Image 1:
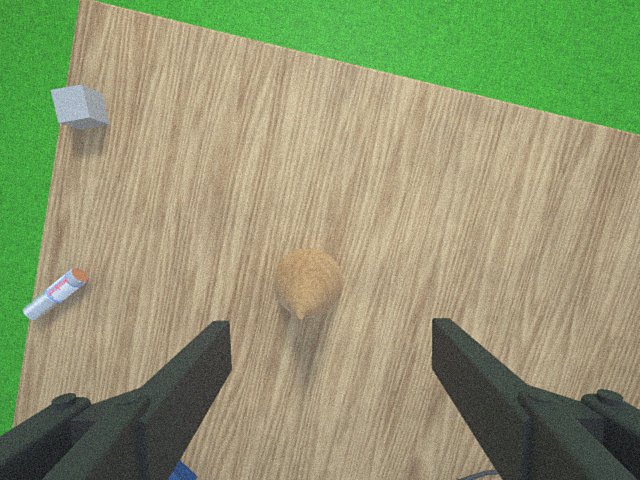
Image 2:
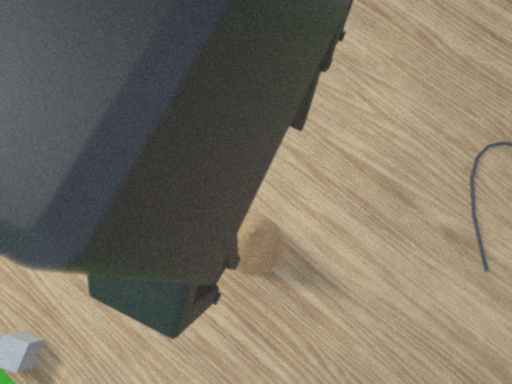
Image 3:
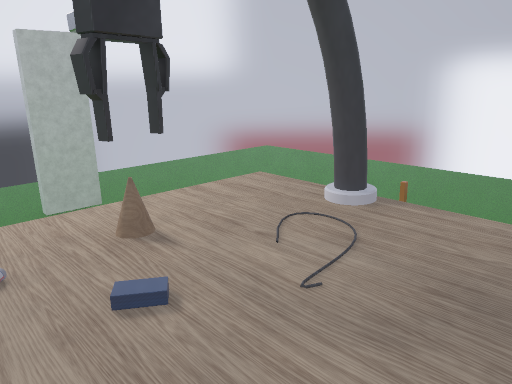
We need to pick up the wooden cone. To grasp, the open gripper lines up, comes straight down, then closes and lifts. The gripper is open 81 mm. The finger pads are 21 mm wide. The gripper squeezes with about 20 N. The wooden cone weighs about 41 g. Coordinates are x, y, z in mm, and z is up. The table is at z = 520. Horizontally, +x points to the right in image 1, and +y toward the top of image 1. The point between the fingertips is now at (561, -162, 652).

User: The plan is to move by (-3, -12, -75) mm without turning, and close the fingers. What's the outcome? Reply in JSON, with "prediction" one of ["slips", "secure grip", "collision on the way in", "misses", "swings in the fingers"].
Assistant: {"prediction": "secure grip"}

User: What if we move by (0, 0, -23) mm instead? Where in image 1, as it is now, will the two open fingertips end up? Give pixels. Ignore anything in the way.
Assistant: (244, 325) and (417, 323)

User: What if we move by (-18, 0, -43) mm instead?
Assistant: (218, 313) and (372, 311)

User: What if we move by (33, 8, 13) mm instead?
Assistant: (309, 340) and (535, 337)

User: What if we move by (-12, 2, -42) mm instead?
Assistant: (231, 308) and (385, 306)

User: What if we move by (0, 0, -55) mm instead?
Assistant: (258, 306) and (402, 304)

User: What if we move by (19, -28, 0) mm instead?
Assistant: (279, 411) and (477, 410)

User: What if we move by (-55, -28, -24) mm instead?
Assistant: (134, 379) and (300, 378)

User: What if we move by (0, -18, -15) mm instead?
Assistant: (241, 371) and (420, 369)
